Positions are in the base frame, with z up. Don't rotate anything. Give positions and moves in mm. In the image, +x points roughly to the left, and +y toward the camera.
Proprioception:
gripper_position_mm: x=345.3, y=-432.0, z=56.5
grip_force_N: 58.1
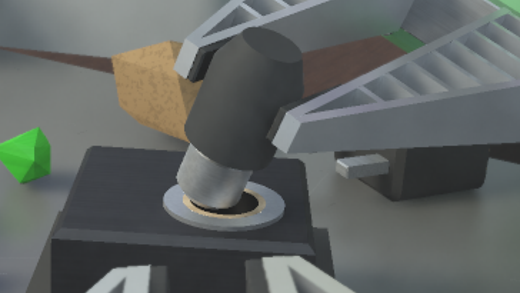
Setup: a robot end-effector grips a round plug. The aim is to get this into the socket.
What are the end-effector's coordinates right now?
x=345.3, y=-432.0, z=56.5
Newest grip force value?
58.1 N
